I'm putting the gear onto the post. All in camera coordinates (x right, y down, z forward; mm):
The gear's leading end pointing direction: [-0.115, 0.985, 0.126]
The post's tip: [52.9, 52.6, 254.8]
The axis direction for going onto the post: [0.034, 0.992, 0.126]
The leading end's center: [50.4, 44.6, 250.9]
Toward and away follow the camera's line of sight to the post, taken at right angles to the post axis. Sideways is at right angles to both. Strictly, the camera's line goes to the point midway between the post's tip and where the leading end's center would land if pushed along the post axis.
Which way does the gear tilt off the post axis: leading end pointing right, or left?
left
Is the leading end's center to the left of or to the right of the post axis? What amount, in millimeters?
2 mm left
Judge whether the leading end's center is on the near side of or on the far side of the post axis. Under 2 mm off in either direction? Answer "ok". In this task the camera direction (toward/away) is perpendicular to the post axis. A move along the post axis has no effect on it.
near side
